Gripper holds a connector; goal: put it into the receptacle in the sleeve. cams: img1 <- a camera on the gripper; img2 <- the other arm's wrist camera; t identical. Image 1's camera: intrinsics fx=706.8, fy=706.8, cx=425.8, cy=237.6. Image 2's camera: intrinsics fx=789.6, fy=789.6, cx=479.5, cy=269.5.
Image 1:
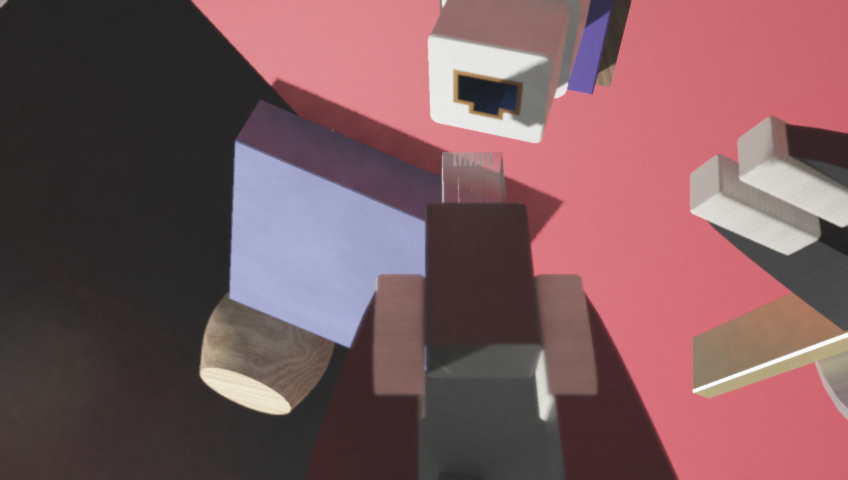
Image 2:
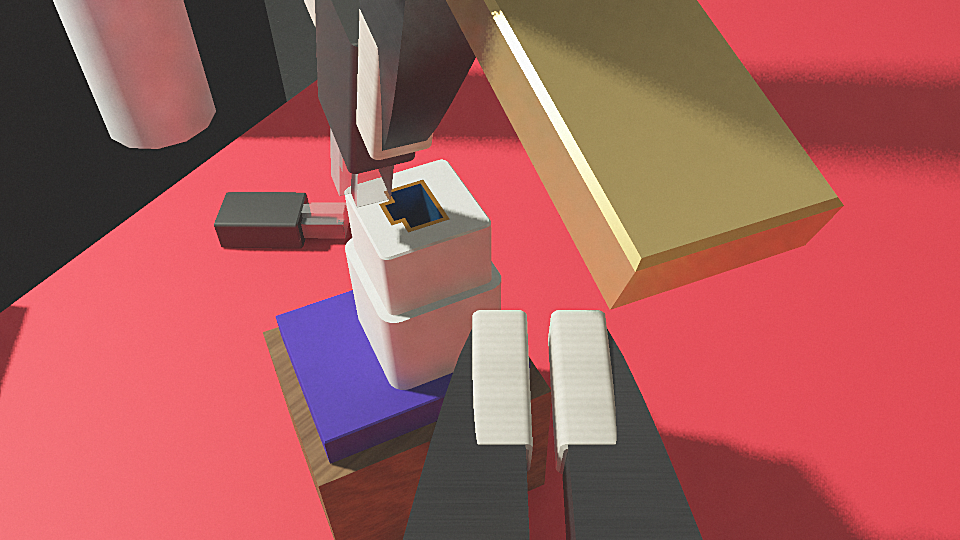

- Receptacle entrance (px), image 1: (486, 92)
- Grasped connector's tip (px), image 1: (471, 162)
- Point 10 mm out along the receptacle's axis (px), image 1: (473, 128)
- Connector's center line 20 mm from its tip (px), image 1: (475, 243)
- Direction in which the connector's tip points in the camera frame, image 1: [0.00, -0.80, 0.61]
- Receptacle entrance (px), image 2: (415, 205)
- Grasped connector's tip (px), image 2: (363, 179)
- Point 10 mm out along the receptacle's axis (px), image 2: (412, 165)
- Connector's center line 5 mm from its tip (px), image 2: (364, 163)
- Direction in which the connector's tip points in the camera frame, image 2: [-0.15, 0.49, 0.86]
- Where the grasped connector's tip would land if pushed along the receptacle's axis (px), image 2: (369, 219)
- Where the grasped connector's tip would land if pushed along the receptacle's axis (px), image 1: (484, 127)
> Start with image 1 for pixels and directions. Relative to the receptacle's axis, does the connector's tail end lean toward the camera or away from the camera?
Toward
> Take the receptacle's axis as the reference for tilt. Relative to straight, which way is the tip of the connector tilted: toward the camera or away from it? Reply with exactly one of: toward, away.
away
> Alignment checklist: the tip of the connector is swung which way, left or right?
left
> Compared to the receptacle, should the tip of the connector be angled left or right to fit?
Right.
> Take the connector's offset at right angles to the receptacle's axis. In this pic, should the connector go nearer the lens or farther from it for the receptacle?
Nearer
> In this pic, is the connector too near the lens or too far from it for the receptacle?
Too far
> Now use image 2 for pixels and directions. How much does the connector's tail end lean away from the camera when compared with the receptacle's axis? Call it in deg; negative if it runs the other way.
-16.4
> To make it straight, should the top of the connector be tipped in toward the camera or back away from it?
It should be tipped 16.4 degrees back away from the camera.
